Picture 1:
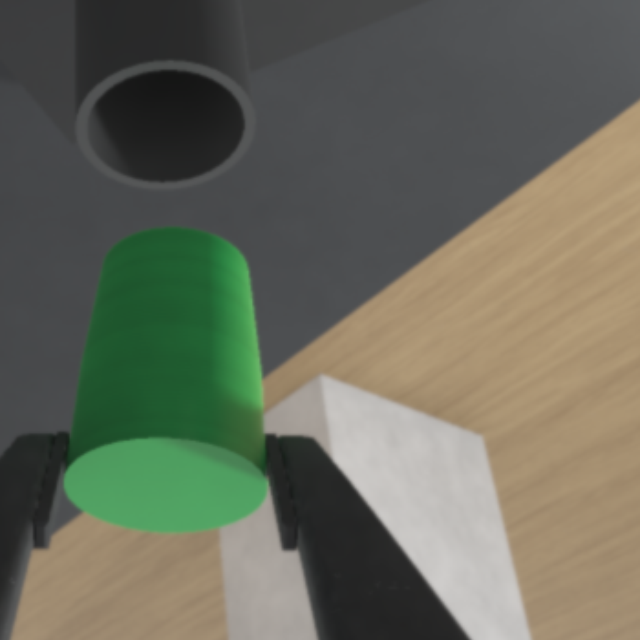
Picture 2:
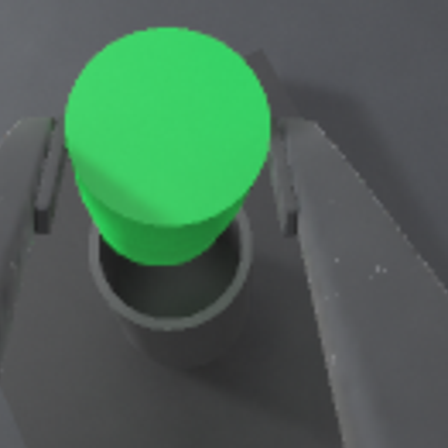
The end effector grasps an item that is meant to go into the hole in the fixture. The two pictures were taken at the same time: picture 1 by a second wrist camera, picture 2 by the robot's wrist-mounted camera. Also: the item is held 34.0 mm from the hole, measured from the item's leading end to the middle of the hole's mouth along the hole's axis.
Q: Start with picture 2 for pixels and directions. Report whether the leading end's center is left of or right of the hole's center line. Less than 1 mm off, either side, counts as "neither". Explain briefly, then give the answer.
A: Leading end at [160, 196], hole at [170, 245]
Gap along the axis ≈ 34.0 mm
Pushed straight in, it lands at [170, 236]
Its miss has a component of 0.3 px right
Scale that way ≈ 4.72 px/mm
Offset = 0.3 / 4.72 = 0.1 mm
Answer: neither
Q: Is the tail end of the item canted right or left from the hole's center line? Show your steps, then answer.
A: Leading end at [160, 196]
30 mm back along its center line: [165, 147]
If it were straight, that would be at [149, 149]
The difference has a component of 16.3 px right
At about 6.1 px/mm, that's 16.3 / 6.1 = 2.7 mm
Its tail end leans asin(2.7 / 30) = 5° that way, so its leading end points left
Answer: right
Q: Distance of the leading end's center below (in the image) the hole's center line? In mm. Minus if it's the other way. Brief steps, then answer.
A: Leading end at [160, 196], hole at [170, 245]
Gap along the axis ≈ 34.0 mm
Pushed straight in, it lands at [170, 236]
Its miss has a component of 8.2 px up in the image
Scale that way ≈ 4.76 px/mm
Offset = 8.2 / 4.76 = 1.7 mm
Answer: -1.7
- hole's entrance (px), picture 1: [166, 128]
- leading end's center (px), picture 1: [175, 273]
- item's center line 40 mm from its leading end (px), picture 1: [166, 476]
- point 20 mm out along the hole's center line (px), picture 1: [171, 207]
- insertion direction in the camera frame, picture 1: [-0.07, -0.80, 0.60]
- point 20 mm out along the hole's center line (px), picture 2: [164, 222]
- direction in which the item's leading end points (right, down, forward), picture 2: [-0.06, 0.43, 0.90]
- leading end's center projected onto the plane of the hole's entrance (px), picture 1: [165, 135]
